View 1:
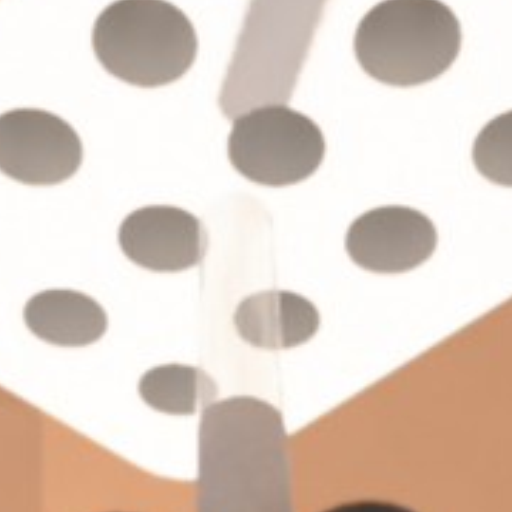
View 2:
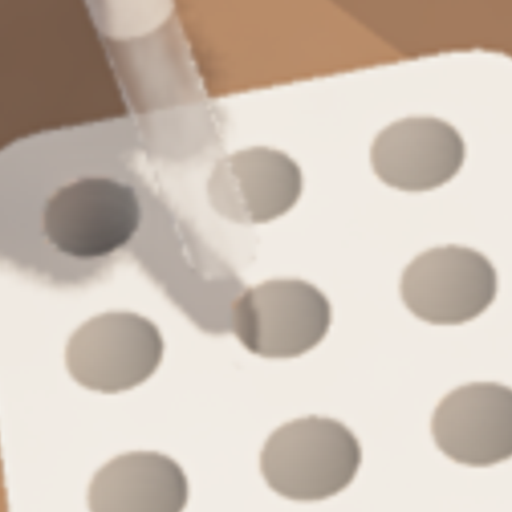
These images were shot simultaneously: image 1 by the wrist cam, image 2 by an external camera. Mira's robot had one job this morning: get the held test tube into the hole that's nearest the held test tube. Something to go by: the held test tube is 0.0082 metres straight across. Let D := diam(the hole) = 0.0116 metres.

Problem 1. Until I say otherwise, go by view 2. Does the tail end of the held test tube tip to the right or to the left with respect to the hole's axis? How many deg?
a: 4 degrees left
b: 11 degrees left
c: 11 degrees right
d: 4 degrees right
a

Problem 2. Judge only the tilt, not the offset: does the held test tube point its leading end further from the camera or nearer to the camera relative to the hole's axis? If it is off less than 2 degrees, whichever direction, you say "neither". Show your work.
If it were straight, the held test tube would be seen about 38° from end-on
It's seen about 48° from end-on
Its tail end leans 48 - 38 = 10° further from the camera, so its leading end points nearer to the camera
So: nearer

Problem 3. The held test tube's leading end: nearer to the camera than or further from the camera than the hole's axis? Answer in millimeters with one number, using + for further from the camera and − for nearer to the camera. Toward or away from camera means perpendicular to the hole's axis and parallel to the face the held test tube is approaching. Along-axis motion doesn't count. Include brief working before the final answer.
View 2: leading end at (225, 255), hole at (281, 316)
View 1: leading end at (236, 221), hole at (276, 149)
Let g be the gap along the axis, d the offset away from view 2's camera, and s the offset to the right in view 2
s ≈ -4.5 mm
In view 2 it looks 7.9 mm out along the axis: 0.59 g + 0.8 d + 0.01 s = 7.9
In view 1 it looks 7.6 mm out along the axis: 0.64 g - 0.59 d + 0.5 s = 7.6
Solving: g = 14.6 mm, d = -0.8 mm
So: -0.8

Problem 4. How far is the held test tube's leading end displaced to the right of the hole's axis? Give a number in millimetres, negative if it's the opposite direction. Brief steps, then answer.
Leading end at (225, 255), hole at (281, 316)
Gap along the axis ≈ 14.6 mm
Pushed straight in, it lands at (245, 331)
Its miss has a component of 38.6 px to the left
Scale that way ≈ 8.63 px/mm
Offset = 38.6 / 8.63 = 4.5 mm
So: -4.5
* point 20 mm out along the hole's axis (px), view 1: (271, 274)
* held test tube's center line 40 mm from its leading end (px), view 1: (242, 470)
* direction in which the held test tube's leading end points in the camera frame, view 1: [0.00, -0.73, 0.69]
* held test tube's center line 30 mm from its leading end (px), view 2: (146, 46)
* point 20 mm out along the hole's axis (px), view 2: (255, 209)
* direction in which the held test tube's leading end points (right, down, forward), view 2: [0.15, 0.56, 0.82]
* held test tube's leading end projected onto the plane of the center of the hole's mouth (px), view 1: (241, 132)

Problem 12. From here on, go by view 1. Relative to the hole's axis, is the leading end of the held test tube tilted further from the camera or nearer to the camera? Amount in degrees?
further, 10 degrees

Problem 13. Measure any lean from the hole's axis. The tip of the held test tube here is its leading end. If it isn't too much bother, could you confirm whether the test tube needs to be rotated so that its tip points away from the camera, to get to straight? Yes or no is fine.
No
